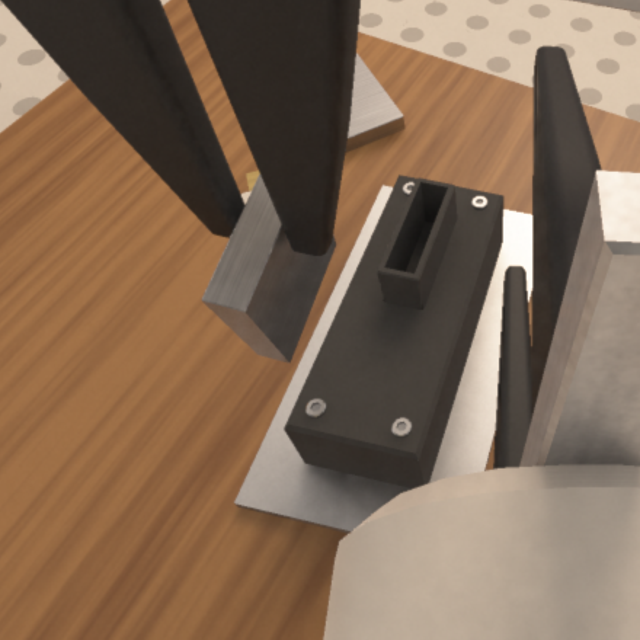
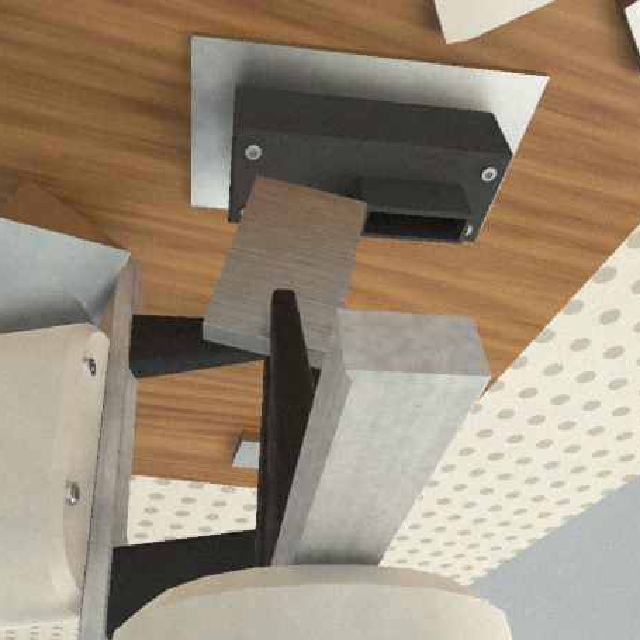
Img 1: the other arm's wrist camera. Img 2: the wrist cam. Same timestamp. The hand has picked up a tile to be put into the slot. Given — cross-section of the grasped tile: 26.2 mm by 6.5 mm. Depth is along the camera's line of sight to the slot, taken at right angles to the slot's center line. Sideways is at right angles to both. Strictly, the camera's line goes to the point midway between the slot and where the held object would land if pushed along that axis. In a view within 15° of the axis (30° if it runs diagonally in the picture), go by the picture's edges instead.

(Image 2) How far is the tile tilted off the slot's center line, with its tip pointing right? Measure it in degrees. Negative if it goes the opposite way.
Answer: 16.4
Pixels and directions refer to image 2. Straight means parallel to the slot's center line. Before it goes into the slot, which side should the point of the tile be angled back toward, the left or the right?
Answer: It should be angled back toward the left.
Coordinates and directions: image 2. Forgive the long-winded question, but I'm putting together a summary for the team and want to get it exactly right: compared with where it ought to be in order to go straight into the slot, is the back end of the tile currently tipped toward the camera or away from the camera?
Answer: Away
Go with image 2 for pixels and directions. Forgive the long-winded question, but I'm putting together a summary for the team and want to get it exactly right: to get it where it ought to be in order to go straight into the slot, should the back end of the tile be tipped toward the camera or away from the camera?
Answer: Toward
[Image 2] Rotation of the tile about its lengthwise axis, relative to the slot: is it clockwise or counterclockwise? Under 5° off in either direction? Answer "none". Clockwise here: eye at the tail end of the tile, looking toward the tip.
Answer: none
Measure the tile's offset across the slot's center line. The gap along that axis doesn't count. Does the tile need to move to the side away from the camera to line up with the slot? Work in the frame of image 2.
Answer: Yes
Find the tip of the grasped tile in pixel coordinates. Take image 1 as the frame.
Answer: (298,297)
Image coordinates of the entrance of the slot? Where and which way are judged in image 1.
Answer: (417,225)
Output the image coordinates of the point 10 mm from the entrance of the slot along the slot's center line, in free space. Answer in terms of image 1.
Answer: (414,200)
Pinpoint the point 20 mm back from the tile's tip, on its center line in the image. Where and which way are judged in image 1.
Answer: (282,268)
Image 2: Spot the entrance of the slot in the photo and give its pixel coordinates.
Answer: (414,226)
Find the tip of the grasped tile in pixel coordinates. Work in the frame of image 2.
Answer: (310,198)
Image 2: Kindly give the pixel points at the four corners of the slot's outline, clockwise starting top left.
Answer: (369,211), (467,219), (458,240), (363,233)
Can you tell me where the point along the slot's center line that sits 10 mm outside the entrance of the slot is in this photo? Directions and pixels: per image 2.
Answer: (421,250)
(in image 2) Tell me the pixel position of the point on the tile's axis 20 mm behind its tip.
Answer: (291,262)
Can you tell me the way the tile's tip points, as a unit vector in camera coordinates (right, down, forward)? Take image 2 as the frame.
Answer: [0.21, -0.82, 0.53]
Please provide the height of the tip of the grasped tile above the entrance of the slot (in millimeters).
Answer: 11.0
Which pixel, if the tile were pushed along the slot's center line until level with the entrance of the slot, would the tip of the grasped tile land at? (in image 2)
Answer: (307,170)
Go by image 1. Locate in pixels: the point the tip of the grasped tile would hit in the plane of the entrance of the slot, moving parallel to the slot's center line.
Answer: (309,324)
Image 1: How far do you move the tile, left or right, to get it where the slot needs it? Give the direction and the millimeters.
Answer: 28.8 mm right
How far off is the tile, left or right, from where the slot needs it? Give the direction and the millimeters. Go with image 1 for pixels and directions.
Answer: 28.8 mm left
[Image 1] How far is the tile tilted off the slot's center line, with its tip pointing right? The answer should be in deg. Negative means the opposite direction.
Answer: -1.0
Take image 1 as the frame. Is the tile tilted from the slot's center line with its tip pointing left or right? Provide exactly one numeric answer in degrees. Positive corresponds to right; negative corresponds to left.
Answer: -1.0
